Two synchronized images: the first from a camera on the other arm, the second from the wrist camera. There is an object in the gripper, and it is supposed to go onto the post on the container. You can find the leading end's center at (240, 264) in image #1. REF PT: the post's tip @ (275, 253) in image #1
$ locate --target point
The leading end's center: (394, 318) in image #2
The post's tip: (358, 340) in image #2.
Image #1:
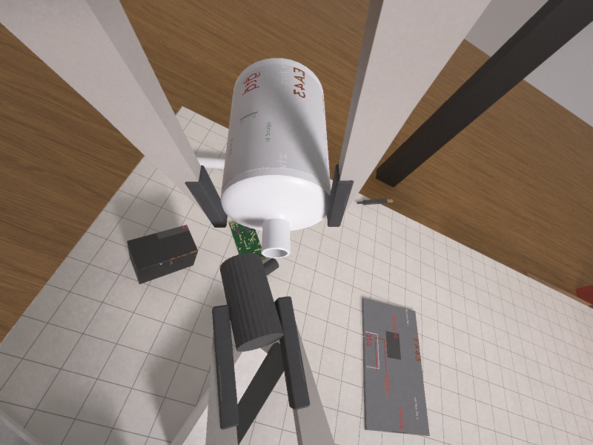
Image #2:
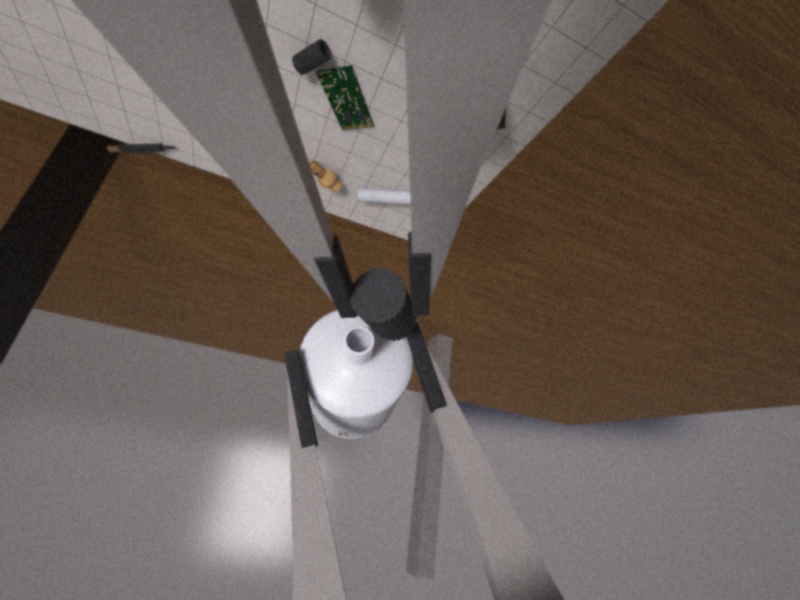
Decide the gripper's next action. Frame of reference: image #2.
Tilt the object's back end 13° right and 13° away from the camera, pivoting on its leading end. Shift the object 10.3 mm left and 9.2 mm towards the camera. Then guide it straight on.
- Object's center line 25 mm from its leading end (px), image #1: (257, 329)
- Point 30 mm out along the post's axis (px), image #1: (273, 341)
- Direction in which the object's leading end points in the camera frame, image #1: [-0.32, -0.80, 0.51]
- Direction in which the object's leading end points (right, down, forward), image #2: [0.14, 0.27, 0.95]
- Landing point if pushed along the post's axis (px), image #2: (393, 321)
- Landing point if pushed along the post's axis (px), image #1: (241, 257)
